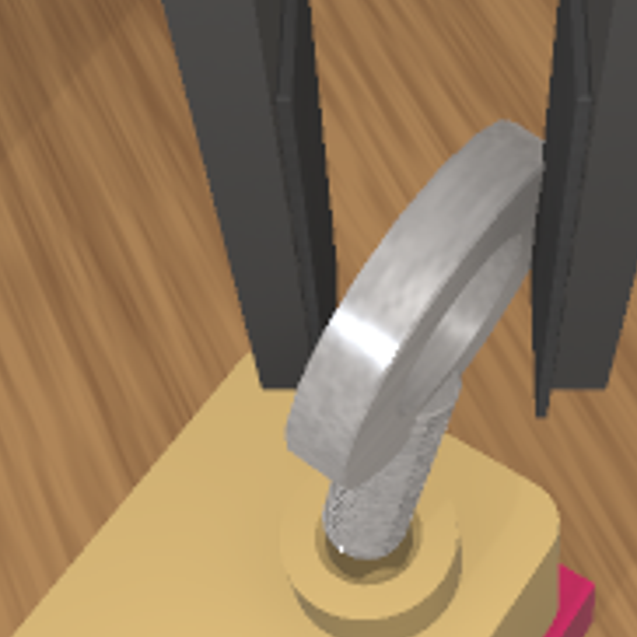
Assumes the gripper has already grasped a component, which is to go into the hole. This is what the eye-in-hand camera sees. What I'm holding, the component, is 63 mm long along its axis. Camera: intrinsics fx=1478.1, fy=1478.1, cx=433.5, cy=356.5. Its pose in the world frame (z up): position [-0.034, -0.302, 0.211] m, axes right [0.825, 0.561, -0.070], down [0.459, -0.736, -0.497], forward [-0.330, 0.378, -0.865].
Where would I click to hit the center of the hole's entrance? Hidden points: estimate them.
(368,534)
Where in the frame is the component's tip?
(364,521)
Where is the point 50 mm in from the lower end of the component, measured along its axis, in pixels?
(441,280)
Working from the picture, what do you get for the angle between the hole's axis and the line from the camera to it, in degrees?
24°
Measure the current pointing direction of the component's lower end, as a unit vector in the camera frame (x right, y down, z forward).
[-0.17, 0.51, 0.84]
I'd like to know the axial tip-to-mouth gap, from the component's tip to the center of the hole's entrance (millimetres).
3.9 mm
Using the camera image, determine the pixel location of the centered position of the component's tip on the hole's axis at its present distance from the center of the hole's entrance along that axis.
(364,521)
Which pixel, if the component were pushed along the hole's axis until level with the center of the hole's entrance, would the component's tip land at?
(368,534)
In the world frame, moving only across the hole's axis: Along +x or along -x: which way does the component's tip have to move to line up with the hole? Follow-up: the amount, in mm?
0.0 mm
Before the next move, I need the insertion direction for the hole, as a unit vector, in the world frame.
[0.00, 0.00, -1.00]
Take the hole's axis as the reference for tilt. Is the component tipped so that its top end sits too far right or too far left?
right
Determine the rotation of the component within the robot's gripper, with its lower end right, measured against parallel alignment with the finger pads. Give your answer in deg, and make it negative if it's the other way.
-10
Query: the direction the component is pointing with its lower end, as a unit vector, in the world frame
[-0.19, -0.15, -0.97]
